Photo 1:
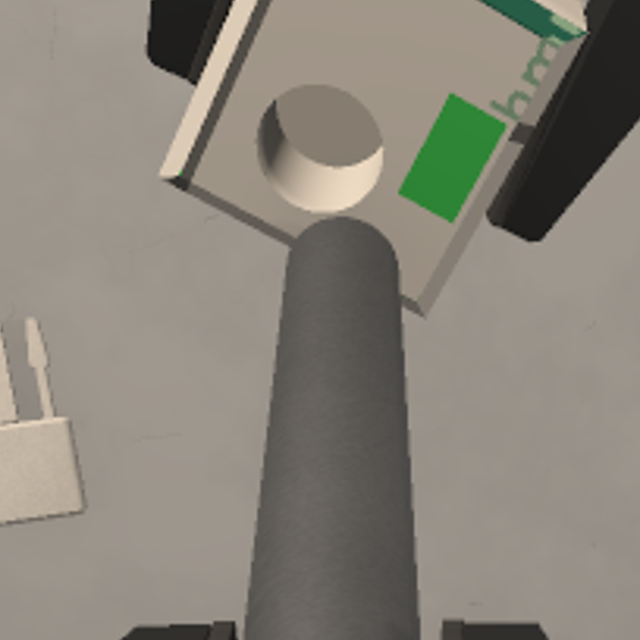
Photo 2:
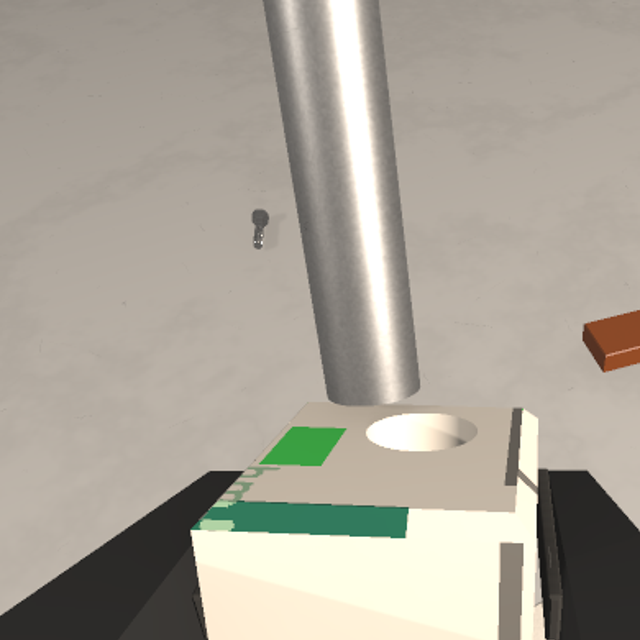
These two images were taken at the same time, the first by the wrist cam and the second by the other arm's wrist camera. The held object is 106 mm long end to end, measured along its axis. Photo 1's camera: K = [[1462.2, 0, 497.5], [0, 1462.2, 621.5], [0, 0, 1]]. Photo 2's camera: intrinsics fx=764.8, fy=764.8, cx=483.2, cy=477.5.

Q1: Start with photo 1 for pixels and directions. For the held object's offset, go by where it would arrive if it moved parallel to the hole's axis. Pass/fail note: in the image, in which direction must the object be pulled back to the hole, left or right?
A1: Left

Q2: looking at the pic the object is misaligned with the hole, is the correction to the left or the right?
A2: to the left

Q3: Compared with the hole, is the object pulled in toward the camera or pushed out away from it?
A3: Pushed out

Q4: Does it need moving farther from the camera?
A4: No.

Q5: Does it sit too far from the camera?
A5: Yes.

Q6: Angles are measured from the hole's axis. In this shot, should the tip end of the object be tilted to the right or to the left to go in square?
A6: It should be tilted to the right.

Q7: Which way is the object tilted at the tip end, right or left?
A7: Left
